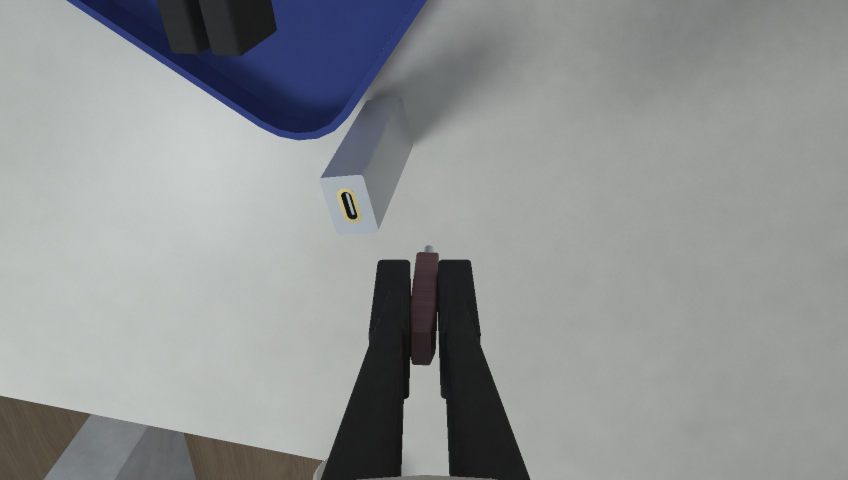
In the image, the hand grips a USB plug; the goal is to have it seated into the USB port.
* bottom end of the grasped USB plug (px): (428, 258)
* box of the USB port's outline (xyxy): [341, 191, 357, 219]
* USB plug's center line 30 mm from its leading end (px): (423, 323)
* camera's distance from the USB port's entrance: 17.3 cm
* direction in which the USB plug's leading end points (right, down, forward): [0.05, -0.46, 0.89]
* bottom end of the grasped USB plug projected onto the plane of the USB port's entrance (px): (430, 252)
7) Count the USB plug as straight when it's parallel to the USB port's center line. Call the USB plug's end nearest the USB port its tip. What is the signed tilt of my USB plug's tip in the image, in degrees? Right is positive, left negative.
-4°
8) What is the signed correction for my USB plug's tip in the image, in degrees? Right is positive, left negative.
4°
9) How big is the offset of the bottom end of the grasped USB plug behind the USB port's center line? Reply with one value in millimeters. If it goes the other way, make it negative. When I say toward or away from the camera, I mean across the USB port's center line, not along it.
4.6
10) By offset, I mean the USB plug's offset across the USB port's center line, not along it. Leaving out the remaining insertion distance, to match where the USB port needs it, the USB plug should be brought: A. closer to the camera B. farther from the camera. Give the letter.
A
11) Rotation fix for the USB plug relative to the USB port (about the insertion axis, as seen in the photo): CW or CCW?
CCW
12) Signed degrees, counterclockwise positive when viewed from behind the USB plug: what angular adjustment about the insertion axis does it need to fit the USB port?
+10
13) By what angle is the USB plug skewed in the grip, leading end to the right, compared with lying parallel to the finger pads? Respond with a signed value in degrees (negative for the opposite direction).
3
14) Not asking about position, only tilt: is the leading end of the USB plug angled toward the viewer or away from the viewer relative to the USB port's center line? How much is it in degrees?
away, 12°
